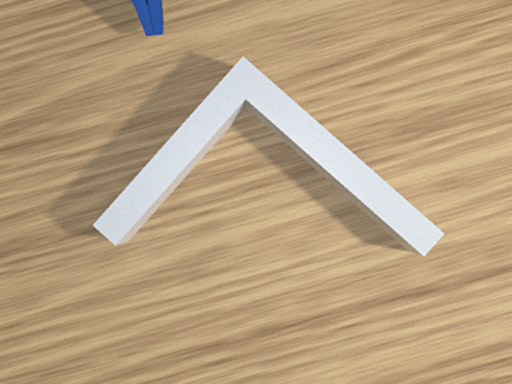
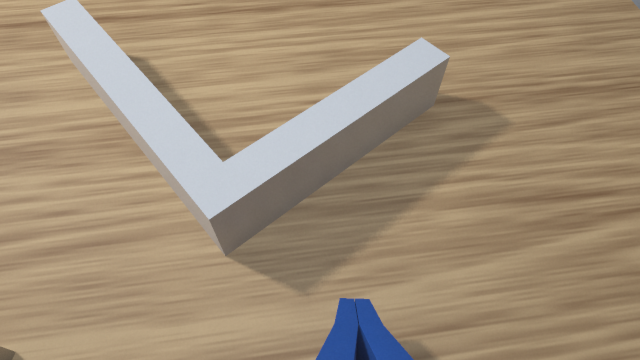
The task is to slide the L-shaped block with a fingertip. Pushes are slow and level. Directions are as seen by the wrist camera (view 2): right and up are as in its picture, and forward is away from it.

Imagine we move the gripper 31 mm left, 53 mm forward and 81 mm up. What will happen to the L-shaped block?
It slides, and turns counterclockwise by about 20° (seen from above).

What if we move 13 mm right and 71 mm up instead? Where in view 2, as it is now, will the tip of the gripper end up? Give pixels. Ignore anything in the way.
(398, 83)
